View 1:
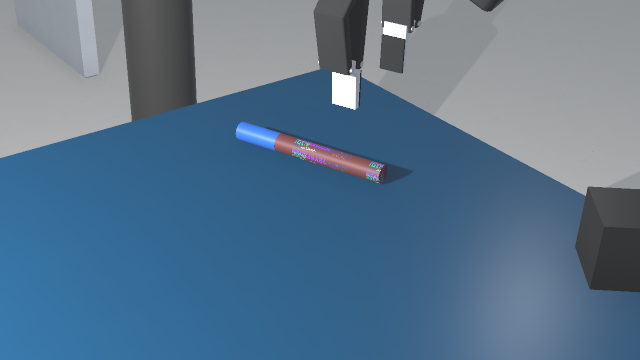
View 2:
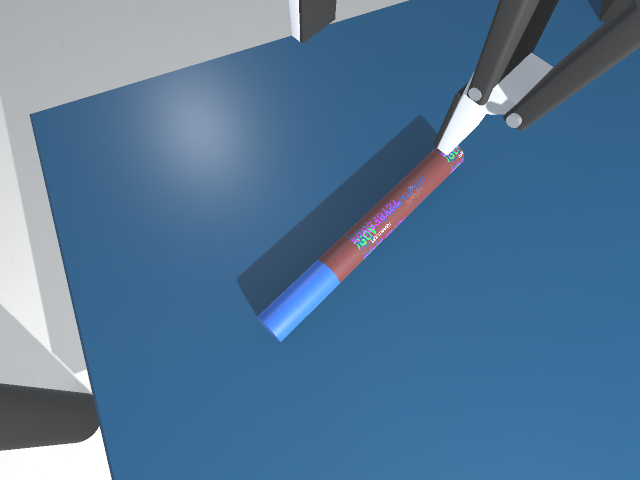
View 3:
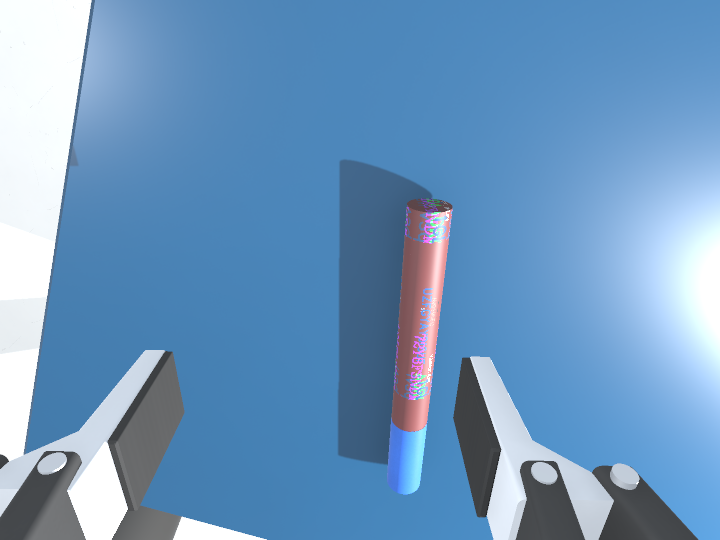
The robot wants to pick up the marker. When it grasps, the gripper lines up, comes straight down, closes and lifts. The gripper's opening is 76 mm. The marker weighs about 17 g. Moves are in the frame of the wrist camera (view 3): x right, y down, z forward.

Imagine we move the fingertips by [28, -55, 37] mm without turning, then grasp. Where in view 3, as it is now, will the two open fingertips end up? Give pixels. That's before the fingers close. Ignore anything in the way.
[299, 200] and [514, 205]

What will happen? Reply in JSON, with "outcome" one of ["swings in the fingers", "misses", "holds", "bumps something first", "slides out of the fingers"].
{"outcome": "holds"}
